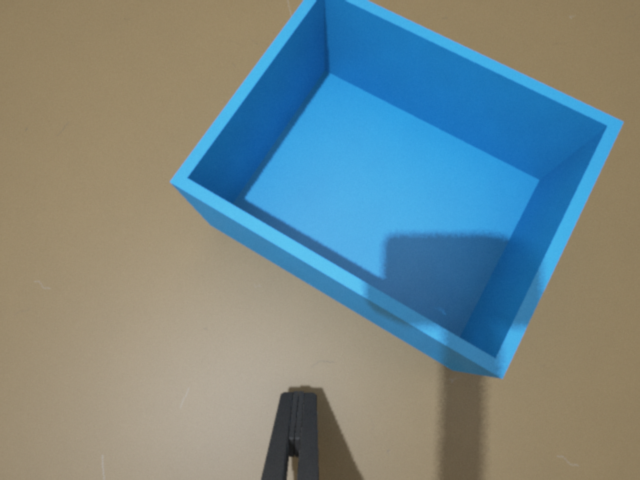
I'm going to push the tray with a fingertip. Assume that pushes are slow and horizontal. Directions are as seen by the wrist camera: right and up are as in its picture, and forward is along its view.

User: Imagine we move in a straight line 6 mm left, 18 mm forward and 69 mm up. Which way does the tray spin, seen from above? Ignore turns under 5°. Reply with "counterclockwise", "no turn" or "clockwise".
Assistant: clockwise

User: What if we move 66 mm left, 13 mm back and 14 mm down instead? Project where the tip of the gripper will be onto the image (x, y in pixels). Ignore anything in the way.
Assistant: (105, 456)

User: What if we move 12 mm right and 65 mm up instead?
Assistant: (330, 226)
